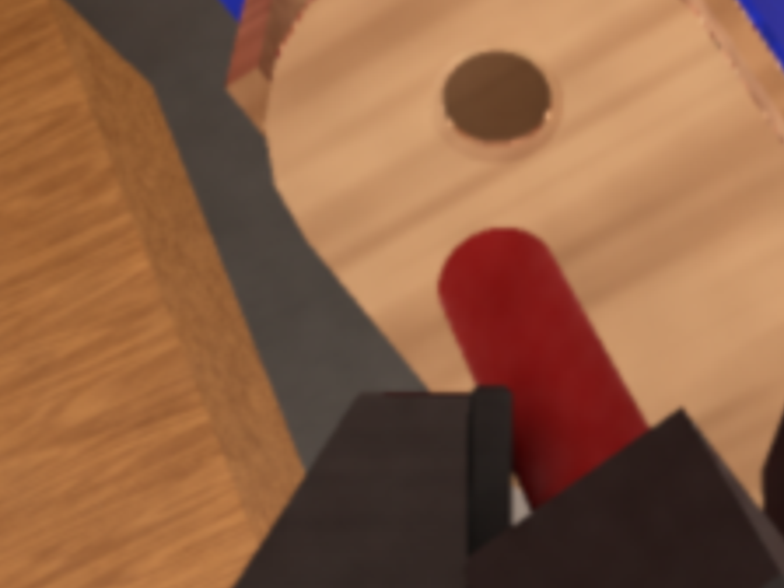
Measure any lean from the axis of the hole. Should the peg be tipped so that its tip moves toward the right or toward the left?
Its tip should move toward the right.
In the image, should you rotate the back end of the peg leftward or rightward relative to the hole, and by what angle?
Leftward, 12°
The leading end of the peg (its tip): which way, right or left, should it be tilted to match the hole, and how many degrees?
Right, 12°
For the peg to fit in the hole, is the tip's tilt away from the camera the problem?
Yes
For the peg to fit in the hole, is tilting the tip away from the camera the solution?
No
